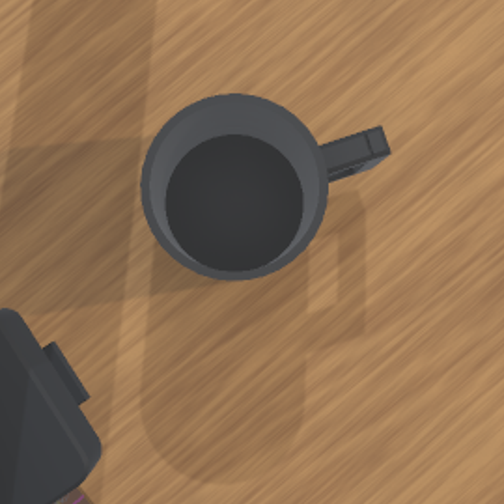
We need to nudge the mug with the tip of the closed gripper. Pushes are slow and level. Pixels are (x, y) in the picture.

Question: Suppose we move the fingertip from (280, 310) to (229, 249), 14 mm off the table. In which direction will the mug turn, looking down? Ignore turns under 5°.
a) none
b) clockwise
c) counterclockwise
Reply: b
